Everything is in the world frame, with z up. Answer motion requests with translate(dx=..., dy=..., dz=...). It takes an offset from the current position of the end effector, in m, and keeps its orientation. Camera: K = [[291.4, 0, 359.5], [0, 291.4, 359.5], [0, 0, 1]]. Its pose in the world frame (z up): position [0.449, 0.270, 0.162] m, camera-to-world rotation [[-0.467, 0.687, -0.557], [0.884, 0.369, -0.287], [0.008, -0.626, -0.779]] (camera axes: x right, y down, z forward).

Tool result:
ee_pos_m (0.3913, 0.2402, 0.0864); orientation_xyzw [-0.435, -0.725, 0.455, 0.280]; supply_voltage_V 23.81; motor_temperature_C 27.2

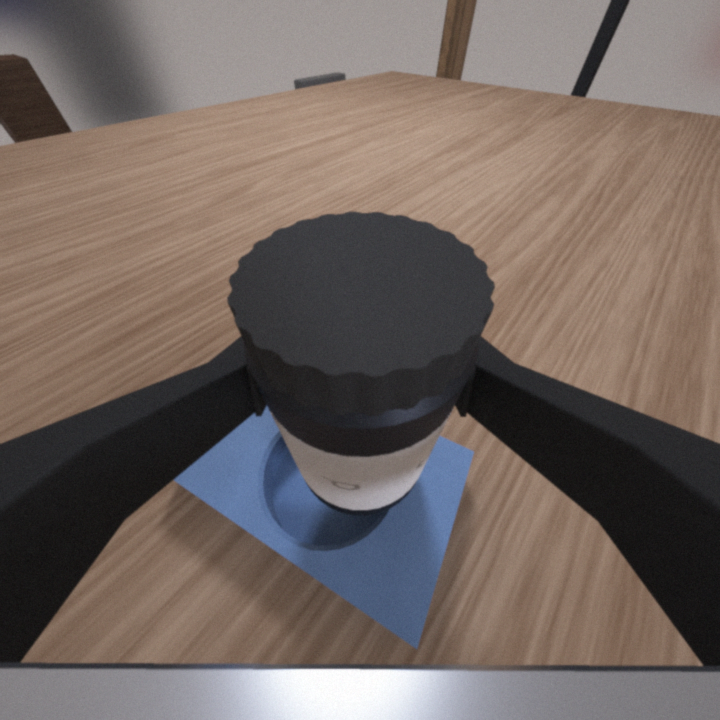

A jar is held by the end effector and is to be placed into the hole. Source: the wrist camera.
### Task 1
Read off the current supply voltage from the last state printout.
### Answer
23.81 V
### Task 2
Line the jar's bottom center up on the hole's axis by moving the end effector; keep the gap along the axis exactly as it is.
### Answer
translate(dx=0.0102, dy=-0.0116, dz=0.0000)
